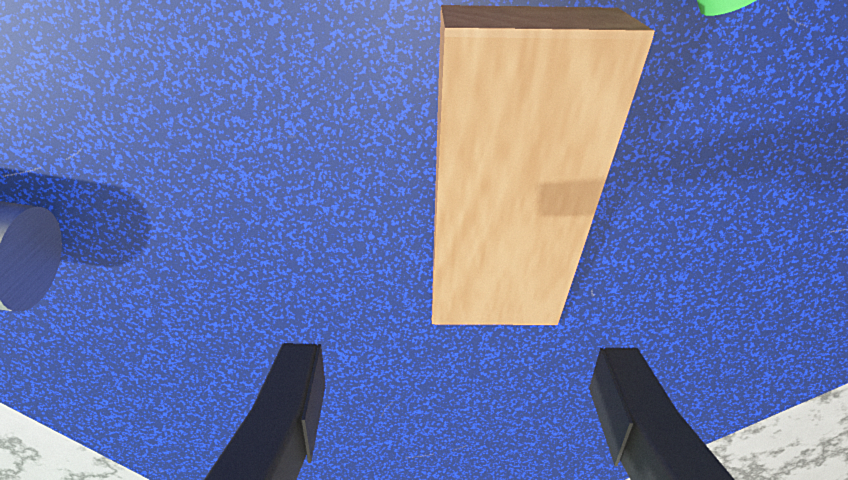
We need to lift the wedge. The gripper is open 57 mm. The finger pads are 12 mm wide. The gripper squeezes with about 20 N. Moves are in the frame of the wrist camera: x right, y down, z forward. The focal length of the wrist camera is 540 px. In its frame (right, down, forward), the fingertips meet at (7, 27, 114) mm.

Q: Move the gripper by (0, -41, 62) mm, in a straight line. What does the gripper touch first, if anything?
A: The wedge

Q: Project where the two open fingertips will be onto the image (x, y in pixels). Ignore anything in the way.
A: (357, 195) and (533, 198)

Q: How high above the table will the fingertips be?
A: 3 mm

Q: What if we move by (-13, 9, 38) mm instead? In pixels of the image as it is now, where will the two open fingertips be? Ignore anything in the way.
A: (301, 365) and (503, 368)

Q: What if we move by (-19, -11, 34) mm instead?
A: (276, 295) and (485, 298)
